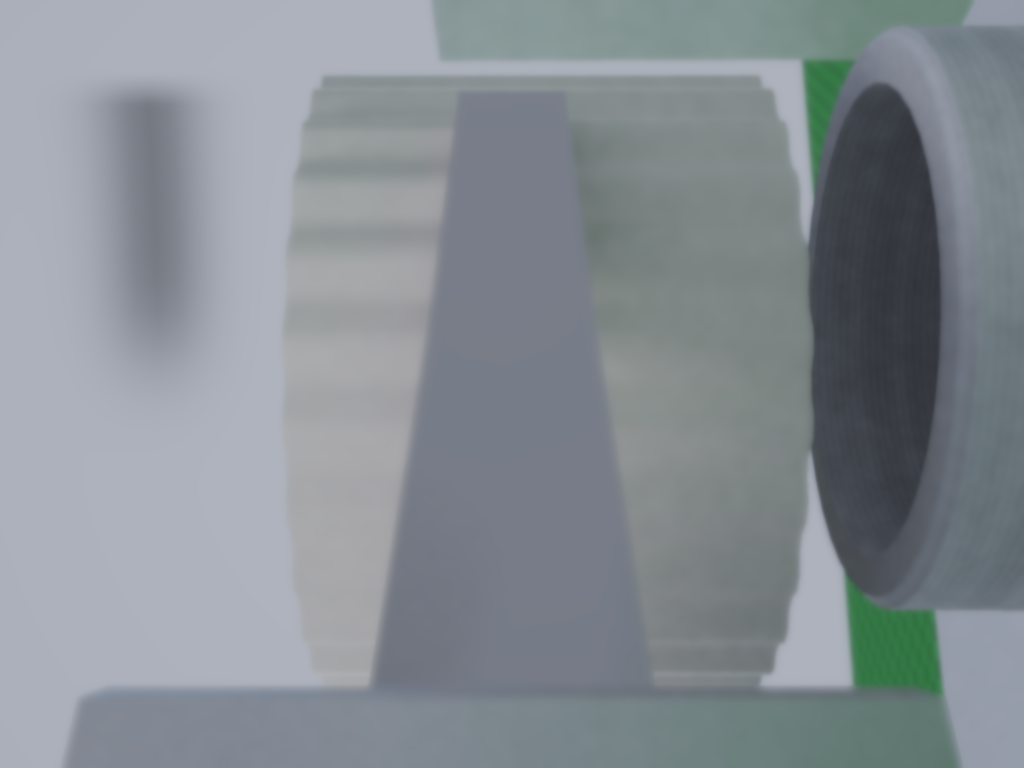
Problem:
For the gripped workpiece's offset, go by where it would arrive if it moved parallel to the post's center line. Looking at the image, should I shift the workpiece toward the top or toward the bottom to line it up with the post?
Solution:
Shift it toward the top of the image.
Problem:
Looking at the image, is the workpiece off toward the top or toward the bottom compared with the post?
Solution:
It's off toward the bottom of the image.
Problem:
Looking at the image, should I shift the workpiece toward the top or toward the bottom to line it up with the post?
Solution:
Shift it toward the top of the image.
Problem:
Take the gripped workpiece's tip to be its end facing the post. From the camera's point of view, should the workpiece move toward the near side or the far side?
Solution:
Toward the near side.
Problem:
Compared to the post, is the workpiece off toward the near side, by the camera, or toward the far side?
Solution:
Toward the far side, 7.2 mm.
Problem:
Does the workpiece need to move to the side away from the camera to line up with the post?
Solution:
No
